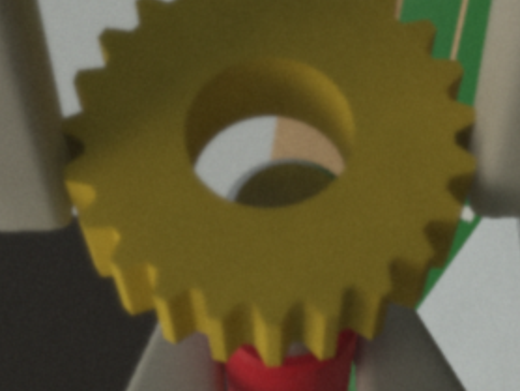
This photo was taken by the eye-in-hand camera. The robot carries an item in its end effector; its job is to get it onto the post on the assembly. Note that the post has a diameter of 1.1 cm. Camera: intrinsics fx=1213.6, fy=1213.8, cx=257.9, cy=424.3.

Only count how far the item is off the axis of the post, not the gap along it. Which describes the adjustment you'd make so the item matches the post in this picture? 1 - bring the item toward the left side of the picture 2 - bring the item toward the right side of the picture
2
